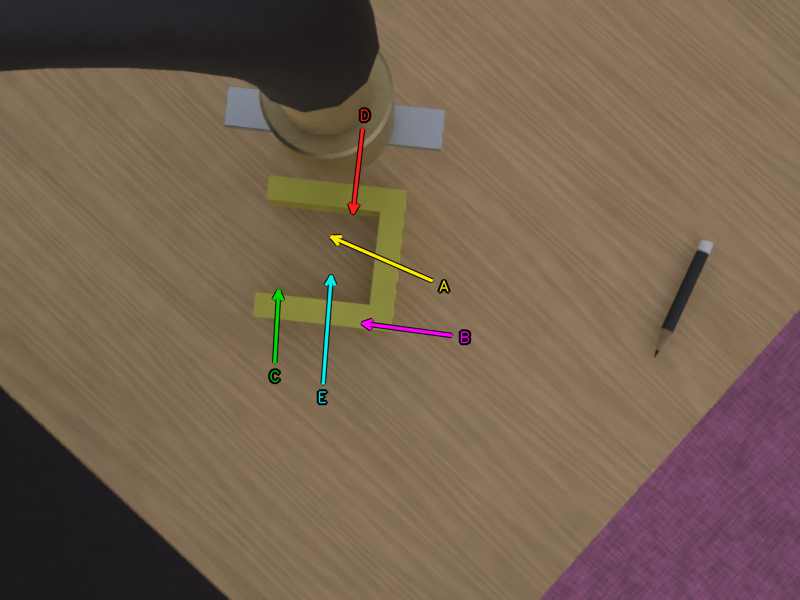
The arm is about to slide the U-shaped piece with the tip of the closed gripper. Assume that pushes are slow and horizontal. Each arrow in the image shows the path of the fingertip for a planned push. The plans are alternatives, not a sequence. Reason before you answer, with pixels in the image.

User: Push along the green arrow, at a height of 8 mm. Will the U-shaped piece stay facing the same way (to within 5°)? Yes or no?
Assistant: Center of mass: (345, 256)
Path: (274, 362) to (278, 291)
Looking along the push, its line passes 44 mm left of the center of mass.
Pushing on the left turns it clockwise.
Answer: No

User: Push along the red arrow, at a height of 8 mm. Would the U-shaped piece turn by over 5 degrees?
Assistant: Center of mass: (345, 256)
Path: (362, 129) to (353, 212)
Looking along the push, its line passes 1 mm left of the center of mass.
That leaves almost no lever to turn it.
Answer: No.
